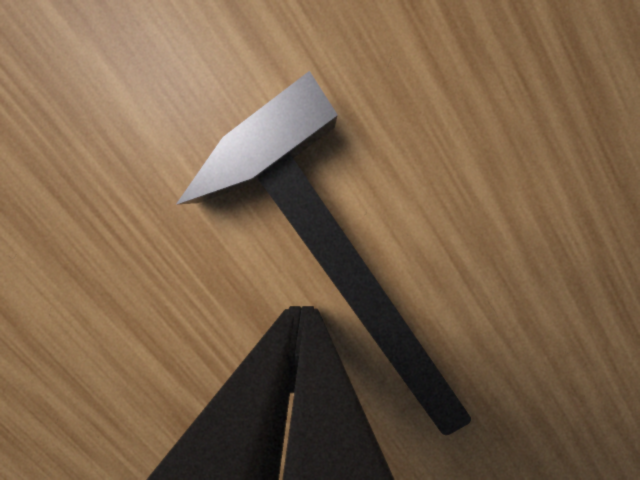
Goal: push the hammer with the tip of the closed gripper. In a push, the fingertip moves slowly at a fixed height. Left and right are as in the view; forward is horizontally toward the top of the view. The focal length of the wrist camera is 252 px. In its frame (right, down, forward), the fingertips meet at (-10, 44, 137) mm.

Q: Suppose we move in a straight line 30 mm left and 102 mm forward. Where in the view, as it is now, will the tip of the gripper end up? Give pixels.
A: (236, 119)

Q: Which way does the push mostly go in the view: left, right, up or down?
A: up

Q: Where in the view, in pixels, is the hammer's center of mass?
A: (281, 166)

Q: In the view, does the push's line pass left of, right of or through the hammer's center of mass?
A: Left of it

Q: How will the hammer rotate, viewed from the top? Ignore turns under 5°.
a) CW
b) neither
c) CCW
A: a
